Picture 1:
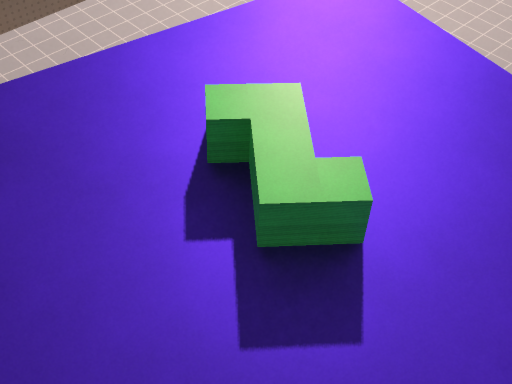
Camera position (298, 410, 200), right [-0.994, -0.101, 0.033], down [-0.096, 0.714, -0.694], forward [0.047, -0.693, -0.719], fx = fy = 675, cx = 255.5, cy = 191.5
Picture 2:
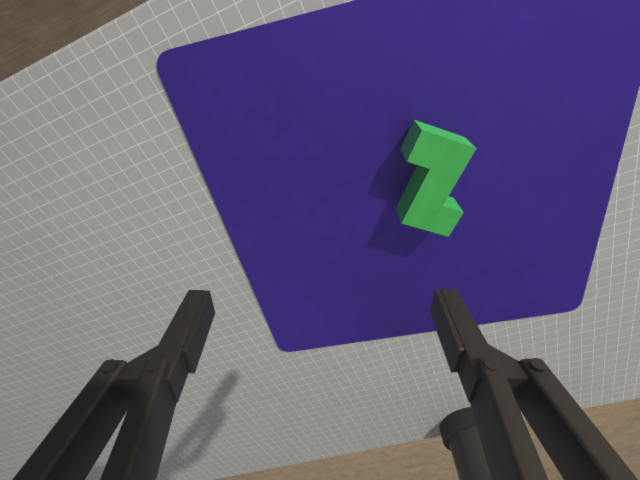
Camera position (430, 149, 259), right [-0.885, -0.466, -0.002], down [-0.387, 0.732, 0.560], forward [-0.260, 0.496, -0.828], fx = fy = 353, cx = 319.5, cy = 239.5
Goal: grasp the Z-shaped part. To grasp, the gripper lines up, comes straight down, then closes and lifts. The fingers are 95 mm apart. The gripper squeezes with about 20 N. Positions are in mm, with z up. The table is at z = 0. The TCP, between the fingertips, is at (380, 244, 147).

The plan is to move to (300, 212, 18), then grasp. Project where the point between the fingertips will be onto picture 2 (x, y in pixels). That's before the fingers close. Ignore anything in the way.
(435, 188)

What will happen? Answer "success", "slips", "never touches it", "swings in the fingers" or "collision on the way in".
success
